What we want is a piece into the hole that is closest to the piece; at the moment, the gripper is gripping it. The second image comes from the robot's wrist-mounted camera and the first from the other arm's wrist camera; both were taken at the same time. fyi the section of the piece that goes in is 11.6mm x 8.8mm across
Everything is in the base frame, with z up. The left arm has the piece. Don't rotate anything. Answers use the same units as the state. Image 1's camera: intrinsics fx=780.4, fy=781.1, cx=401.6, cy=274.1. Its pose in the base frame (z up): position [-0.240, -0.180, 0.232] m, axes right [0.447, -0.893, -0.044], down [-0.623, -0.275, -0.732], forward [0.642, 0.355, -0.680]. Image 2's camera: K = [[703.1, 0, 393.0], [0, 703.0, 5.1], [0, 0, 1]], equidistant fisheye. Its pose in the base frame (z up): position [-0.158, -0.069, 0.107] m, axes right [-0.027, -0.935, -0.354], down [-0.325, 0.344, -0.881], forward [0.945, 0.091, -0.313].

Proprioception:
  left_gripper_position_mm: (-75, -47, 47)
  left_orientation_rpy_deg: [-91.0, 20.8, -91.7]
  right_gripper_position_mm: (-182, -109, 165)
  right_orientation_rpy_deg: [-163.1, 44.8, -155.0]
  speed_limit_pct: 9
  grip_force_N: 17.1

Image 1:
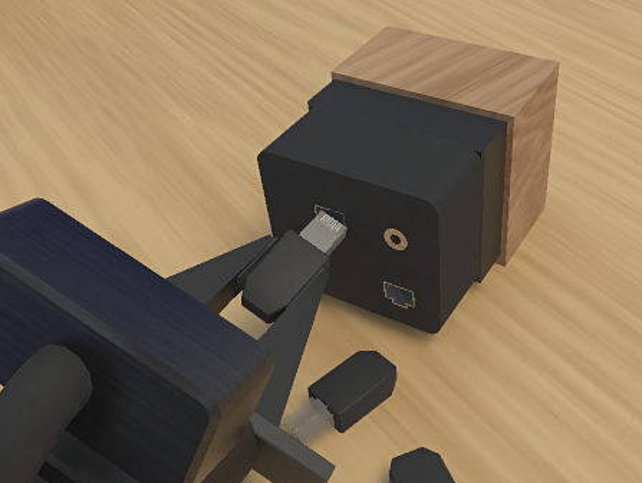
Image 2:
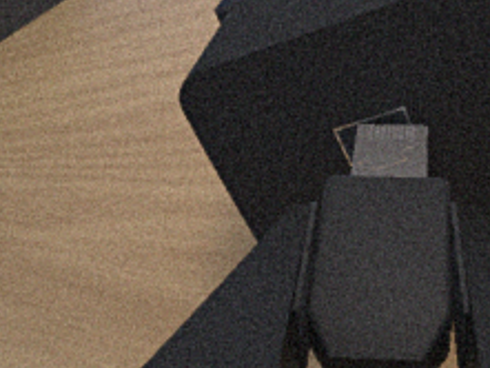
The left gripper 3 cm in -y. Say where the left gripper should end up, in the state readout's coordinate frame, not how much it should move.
(-75, -77, 47)
